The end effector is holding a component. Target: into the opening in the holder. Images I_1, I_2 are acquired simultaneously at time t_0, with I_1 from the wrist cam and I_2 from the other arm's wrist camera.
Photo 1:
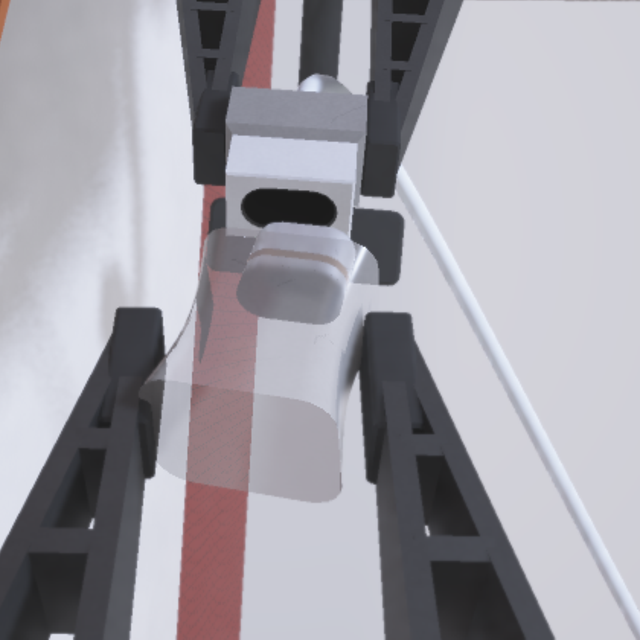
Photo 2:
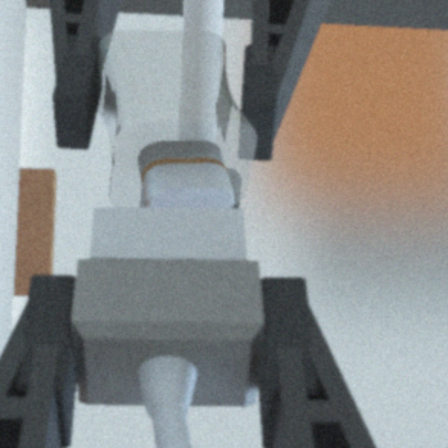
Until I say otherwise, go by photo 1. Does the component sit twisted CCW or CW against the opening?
It sits twisted 6.0° CCW.
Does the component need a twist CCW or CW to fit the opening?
It needs a 6.0° twist CW.
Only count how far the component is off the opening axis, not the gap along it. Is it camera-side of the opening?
Yes.
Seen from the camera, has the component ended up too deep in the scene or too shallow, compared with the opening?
Too shallow
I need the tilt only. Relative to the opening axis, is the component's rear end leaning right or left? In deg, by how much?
left, 9.2 degrees
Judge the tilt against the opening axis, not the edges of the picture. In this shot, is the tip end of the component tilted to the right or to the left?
It's tilted to the right.
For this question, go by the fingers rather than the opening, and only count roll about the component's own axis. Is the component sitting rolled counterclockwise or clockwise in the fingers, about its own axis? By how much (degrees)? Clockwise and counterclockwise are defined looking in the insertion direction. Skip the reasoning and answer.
counterclockwise, 6.0 degrees
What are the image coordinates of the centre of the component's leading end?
(306, 243)
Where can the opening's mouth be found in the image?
(288, 210)
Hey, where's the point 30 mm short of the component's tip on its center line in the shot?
(258, 389)
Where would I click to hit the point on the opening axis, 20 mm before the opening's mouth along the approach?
(279, 291)
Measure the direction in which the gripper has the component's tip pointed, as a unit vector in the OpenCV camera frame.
[0.25, -0.66, 0.71]
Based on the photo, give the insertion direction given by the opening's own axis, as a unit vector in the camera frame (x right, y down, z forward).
[0.10, -0.68, 0.73]
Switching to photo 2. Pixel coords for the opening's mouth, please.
(168, 241)
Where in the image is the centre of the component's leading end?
(191, 205)
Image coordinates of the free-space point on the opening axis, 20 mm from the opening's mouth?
(169, 157)
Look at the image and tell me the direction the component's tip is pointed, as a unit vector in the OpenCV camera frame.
[0.15, 0.65, -0.75]
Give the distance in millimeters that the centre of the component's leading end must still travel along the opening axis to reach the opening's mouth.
19.2 mm
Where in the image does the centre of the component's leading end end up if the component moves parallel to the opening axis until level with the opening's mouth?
(192, 286)
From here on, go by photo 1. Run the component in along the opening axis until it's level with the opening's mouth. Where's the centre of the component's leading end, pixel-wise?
(313, 166)
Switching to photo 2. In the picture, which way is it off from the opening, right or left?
right
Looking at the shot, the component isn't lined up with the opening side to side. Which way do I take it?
Left
